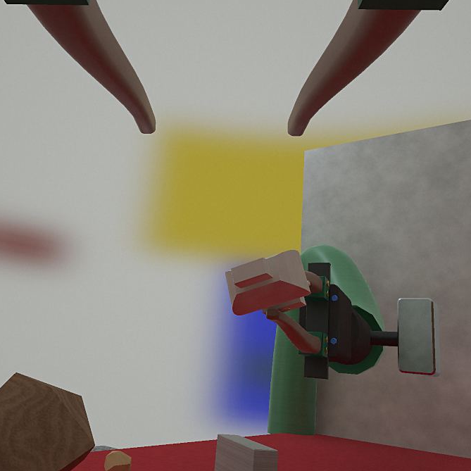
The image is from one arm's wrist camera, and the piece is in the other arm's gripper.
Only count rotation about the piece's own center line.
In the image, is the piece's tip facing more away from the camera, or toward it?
toward
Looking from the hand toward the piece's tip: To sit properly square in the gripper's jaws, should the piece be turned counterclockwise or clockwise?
counterclockwise
